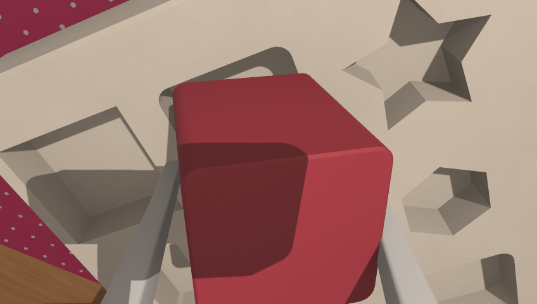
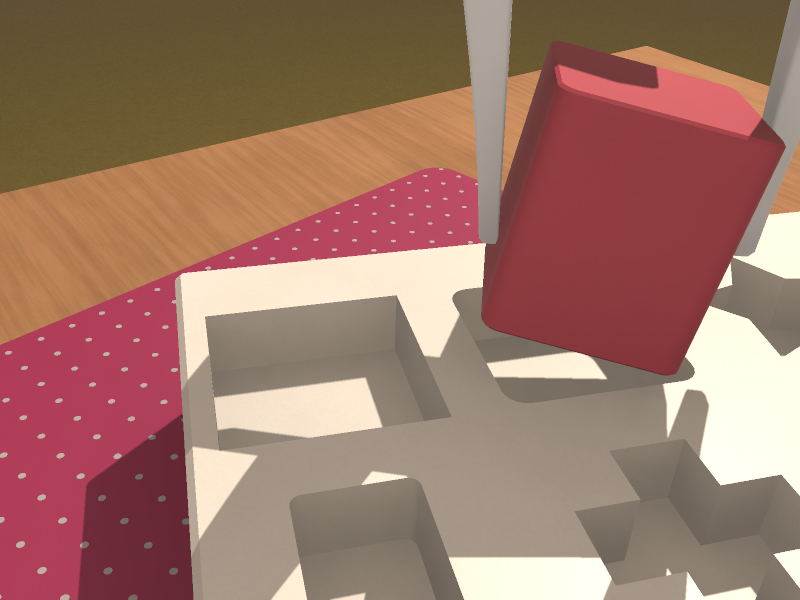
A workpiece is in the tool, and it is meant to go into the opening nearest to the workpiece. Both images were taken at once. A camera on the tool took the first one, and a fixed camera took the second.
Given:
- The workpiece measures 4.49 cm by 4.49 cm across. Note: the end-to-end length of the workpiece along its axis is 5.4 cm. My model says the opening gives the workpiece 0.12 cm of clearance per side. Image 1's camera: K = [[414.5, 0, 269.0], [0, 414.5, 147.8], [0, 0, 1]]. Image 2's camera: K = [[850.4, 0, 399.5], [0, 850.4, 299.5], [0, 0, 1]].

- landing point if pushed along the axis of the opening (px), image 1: (247, 129)

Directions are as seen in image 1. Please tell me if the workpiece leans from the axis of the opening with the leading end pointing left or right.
left

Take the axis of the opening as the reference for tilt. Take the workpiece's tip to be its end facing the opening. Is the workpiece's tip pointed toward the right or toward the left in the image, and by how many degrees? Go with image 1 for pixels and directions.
Toward the left, 10.9°
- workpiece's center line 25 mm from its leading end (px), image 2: (609, 212)
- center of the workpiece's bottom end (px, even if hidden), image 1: (247, 141)
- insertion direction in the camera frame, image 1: [-0.04, -0.53, 0.85]

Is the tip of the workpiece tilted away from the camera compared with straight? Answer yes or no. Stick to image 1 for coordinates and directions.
yes
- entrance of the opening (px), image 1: (246, 127)
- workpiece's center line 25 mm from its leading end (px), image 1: (263, 179)
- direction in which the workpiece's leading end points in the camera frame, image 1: [-0.23, -0.45, 0.86]
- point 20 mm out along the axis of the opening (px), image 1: (245, 159)

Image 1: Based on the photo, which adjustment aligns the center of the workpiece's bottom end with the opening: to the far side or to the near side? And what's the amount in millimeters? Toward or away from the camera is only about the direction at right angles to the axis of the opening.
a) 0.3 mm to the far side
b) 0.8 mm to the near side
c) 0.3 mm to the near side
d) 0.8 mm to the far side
b

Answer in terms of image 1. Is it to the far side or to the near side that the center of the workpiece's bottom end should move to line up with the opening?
near side
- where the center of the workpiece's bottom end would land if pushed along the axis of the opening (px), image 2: (568, 333)
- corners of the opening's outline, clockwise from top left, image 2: (446, 291), (611, 272), (703, 378), (509, 406)
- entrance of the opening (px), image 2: (566, 331)
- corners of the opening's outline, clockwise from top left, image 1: (152, 93), (286, 41), (329, 157), (213, 196)
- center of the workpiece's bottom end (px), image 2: (573, 305)
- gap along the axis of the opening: 8.3 mm

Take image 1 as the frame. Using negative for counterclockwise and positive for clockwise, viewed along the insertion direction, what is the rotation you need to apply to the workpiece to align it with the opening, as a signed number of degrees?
-21.3°

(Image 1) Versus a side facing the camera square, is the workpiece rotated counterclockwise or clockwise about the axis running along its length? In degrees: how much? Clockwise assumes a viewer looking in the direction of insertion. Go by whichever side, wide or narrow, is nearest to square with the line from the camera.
clockwise, 18.8 degrees
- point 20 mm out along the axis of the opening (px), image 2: (578, 261)

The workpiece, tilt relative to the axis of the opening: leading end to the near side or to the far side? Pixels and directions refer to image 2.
near side

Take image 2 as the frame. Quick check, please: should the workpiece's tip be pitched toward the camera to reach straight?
No
